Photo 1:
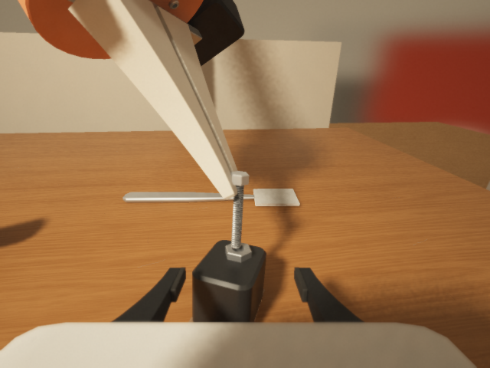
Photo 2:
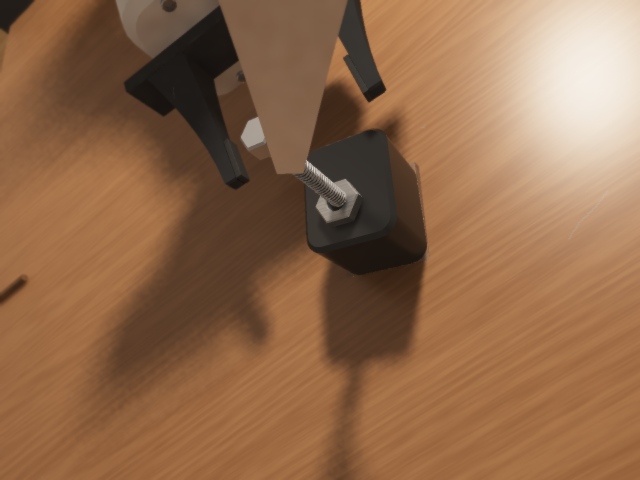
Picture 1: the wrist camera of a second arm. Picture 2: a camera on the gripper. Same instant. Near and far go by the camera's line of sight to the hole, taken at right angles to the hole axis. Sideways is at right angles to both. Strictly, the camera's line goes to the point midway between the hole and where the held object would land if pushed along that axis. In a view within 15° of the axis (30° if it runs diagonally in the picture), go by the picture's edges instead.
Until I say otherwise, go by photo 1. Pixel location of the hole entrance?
(238, 248)

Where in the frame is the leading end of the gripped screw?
(236, 246)

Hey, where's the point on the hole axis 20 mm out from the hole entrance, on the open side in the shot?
(240, 211)

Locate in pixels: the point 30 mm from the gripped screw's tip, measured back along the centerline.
(238, 189)

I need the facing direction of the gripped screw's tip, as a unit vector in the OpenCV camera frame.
[-0.06, 0.95, 0.30]

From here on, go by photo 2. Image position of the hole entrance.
(335, 200)

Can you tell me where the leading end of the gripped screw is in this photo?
(339, 199)

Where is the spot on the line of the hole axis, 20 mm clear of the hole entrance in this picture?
(296, 169)

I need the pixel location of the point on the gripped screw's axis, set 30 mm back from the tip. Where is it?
(276, 148)

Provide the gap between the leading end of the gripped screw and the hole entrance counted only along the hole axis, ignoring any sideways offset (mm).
0.7 mm

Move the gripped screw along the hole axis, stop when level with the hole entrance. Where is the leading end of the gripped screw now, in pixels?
(340, 200)

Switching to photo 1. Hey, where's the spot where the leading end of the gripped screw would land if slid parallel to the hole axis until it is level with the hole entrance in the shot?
(235, 247)

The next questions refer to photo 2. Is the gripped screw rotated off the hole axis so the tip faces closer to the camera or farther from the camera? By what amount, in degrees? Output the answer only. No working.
0°
